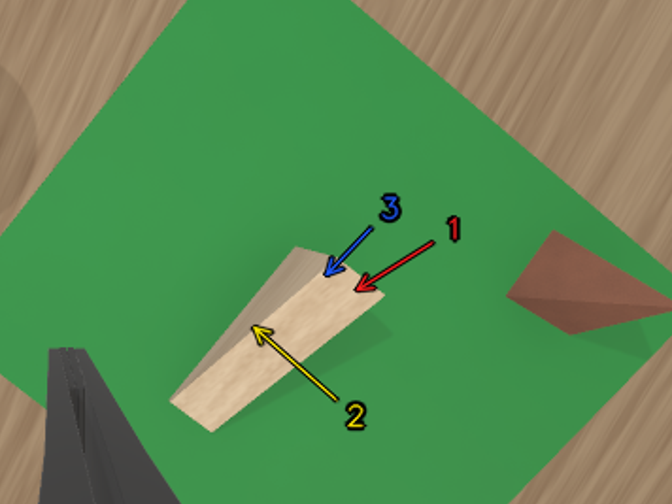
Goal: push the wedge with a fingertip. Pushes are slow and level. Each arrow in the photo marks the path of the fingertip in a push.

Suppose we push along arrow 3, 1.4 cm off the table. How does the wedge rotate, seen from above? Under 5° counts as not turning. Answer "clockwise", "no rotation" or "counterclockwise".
no rotation
